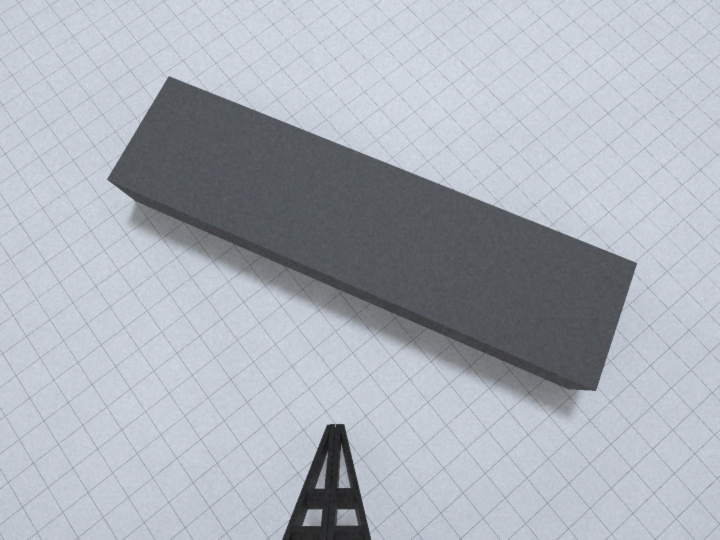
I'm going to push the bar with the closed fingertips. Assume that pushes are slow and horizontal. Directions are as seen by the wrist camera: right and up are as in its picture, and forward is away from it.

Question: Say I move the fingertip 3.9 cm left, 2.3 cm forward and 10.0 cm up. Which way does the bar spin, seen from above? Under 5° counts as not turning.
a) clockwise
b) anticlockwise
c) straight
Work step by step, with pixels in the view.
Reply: The push goes from (336, 430) to (232, 136).
In the view, it goes mostly up.
The center of mass is at (364, 229).
The push's line passes left of the center of mass.
Pushing up, left of the center of mass, turns it clockwise.
Answer: a
